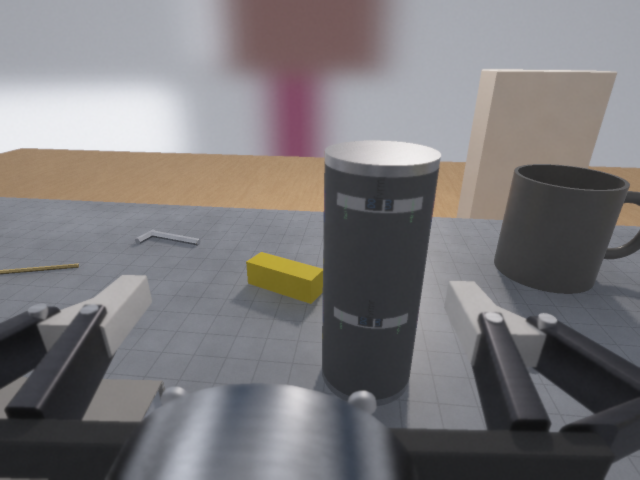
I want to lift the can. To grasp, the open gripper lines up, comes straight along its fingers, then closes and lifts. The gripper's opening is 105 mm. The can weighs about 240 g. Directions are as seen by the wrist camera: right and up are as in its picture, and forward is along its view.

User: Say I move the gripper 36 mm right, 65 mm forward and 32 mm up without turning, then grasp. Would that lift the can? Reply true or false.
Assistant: true
